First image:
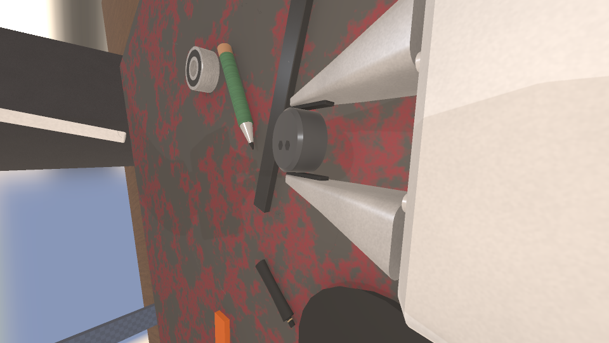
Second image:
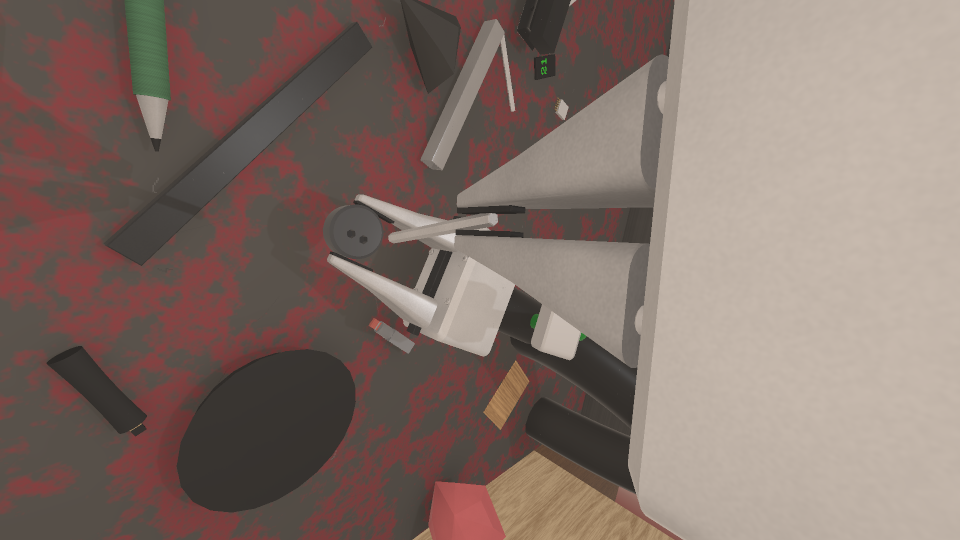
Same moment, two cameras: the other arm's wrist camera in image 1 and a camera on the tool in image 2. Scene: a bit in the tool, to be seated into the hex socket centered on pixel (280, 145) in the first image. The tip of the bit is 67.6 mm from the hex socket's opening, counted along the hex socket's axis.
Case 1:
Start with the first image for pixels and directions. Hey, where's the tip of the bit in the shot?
(125, 137)
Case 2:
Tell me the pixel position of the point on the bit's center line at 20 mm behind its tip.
(57, 125)
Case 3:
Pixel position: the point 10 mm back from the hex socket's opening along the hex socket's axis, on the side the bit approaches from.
(262, 143)
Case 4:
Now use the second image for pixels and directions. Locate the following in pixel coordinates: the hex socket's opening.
(351, 233)
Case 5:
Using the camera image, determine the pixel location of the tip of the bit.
(392, 238)
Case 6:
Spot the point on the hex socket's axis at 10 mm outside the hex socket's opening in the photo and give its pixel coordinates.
(356, 234)
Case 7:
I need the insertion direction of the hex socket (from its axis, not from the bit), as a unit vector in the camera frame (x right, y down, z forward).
[-0.59, -0.09, 0.80]
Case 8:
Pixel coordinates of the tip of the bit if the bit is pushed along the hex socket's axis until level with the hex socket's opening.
(346, 235)
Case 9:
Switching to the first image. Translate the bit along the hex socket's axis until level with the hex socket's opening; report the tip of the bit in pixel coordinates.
(278, 148)
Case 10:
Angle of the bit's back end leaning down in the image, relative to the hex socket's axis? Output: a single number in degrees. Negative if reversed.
-8
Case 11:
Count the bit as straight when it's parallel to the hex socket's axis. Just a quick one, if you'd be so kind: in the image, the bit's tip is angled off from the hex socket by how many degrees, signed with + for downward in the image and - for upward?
+8°
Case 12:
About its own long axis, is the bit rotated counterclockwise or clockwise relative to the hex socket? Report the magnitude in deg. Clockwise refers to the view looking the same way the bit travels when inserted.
Unclear from this view: somewhere between 23 degrees clockwise and 5 degrees counterclockwise. I'd look again from closer, or from another side.
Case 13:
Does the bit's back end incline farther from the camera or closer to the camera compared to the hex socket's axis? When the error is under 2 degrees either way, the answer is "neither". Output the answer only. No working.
neither
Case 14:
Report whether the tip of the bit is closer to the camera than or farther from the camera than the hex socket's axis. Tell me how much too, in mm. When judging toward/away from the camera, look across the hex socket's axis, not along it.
2 mm farther
